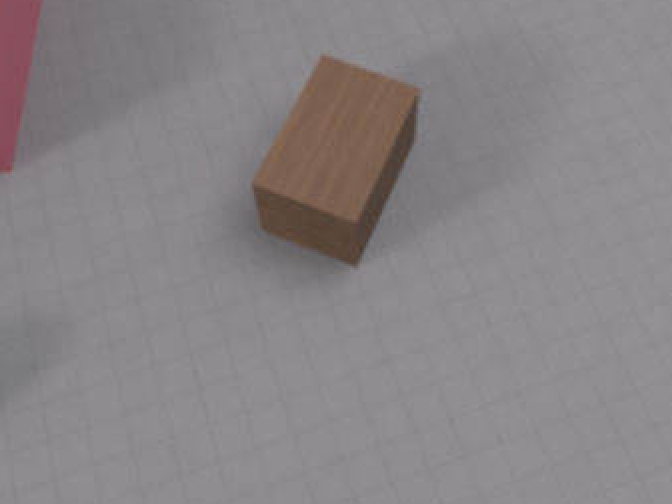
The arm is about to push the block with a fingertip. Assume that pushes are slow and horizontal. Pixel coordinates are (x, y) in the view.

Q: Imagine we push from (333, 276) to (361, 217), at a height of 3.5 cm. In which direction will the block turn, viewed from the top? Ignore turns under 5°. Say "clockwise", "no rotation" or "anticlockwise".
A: anticlockwise
